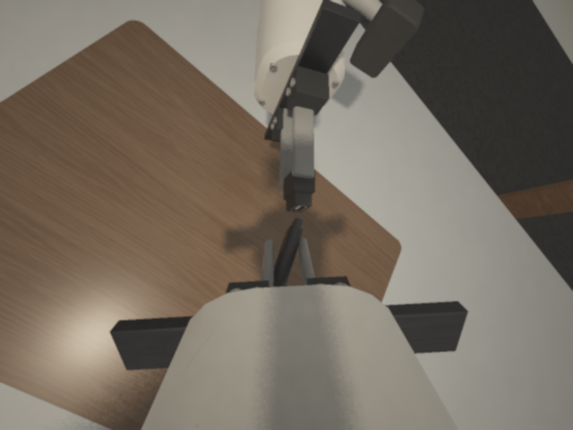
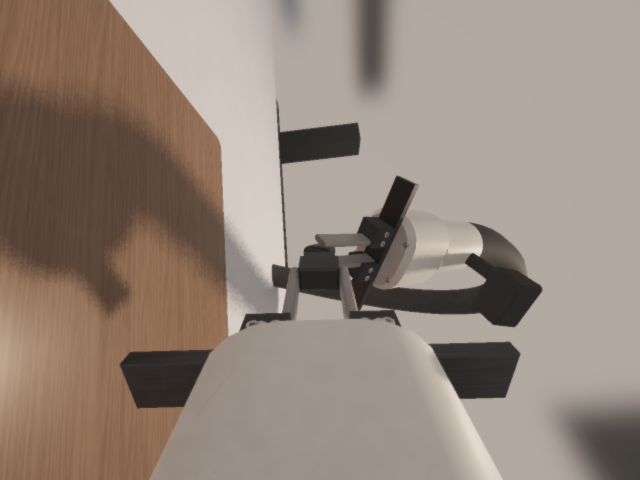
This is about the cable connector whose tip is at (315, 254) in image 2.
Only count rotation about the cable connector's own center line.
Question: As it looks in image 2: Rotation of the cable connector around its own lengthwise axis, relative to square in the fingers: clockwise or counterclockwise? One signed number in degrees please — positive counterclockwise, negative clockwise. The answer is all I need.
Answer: 14

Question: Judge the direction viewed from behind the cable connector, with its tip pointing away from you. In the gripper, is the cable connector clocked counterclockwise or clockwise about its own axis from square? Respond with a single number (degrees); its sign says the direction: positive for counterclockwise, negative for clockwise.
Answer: -14

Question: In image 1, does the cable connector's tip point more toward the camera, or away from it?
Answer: Away

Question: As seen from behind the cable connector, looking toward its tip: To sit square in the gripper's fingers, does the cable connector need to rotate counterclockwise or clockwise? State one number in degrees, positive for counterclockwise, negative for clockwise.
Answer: 14

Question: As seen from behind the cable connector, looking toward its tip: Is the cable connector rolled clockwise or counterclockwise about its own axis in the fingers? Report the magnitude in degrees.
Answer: Clockwise, 14°
